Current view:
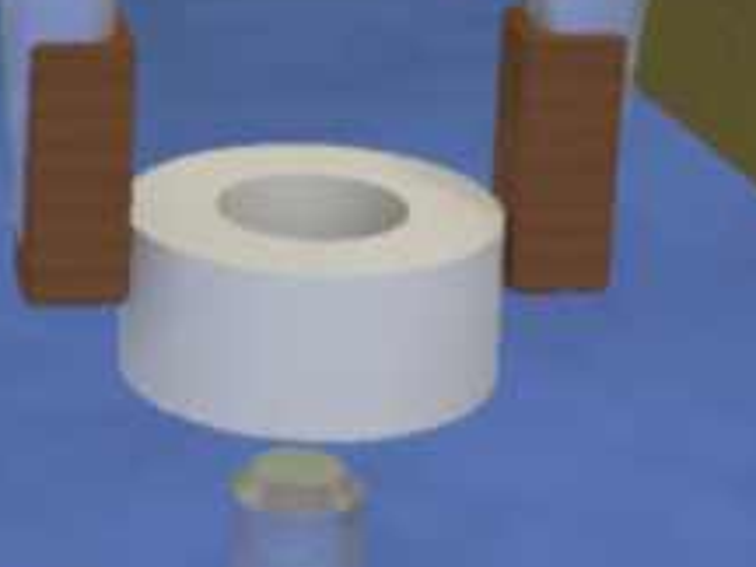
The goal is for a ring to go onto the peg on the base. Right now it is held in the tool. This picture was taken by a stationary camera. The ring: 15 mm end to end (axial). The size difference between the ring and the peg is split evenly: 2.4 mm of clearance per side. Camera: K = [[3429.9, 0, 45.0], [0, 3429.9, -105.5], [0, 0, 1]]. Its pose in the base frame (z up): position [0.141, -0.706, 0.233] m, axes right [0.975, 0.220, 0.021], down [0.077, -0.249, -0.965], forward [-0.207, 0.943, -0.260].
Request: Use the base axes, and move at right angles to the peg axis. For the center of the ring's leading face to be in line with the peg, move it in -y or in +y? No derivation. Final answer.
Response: +y

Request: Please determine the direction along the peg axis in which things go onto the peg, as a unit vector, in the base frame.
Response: [0.00, 0.00, -1.00]

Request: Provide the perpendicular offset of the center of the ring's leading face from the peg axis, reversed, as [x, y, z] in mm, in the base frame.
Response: [-0.6, 2.1, 0.0]
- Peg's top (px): x=298, y=466
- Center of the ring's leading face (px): x=306, y=367
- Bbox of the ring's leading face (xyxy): [119, 297, 494, 444]
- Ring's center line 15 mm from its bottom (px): x=312, y=207
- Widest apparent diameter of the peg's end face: 91 px
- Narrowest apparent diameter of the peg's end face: 38 px
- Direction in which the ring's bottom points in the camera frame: [-0.02, 0.97, 0.26]
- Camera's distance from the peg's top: 31.4 cm
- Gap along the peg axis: 10.6 mm
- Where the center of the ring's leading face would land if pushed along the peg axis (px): x=301, y=477
